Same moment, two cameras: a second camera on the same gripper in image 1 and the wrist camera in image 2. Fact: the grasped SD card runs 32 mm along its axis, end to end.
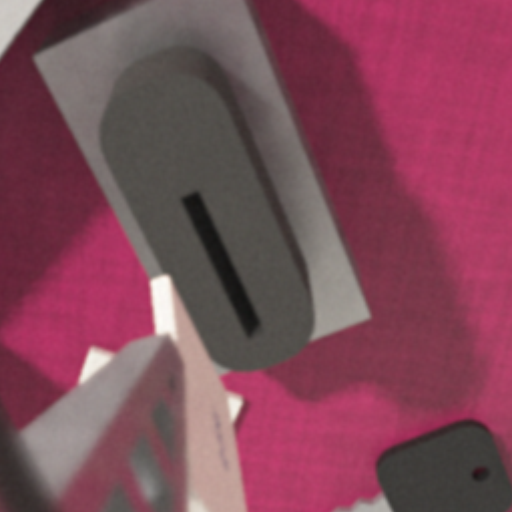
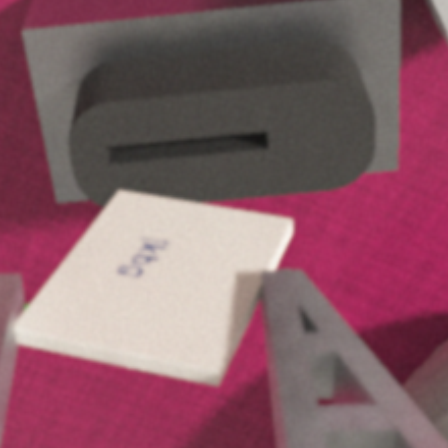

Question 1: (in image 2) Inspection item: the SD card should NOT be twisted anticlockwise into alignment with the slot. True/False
False
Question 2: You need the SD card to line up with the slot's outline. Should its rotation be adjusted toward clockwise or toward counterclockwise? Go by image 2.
It should be adjusted toward counterclockwise.
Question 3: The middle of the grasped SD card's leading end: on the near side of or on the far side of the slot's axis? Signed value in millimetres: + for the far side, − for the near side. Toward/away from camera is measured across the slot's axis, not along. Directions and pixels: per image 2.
-3
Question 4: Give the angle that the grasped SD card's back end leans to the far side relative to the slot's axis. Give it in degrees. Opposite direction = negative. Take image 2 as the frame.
1
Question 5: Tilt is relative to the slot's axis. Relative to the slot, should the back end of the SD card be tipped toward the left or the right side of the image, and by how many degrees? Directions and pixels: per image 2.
Toward the right side, 20 degrees
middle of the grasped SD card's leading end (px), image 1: (192,341)
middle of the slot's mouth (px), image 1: (224,268)
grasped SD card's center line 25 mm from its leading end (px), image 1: (213,497)
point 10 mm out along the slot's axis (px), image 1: (223,297)
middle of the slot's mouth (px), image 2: (187,148)
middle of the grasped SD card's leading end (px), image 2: (204,210)
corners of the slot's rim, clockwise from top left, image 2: (106,147), (267,131), (269,148), (108,164)
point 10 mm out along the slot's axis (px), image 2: (188,179)
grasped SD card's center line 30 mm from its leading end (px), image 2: (119,346)
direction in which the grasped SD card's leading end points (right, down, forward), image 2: [0.31, -0.55, 0.77]
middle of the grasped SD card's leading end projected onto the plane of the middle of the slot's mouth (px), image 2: (200,127)
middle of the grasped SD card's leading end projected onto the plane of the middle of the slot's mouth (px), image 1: (198,263)
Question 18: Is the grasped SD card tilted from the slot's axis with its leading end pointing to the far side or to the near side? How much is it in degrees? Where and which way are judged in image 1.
near side, 18°
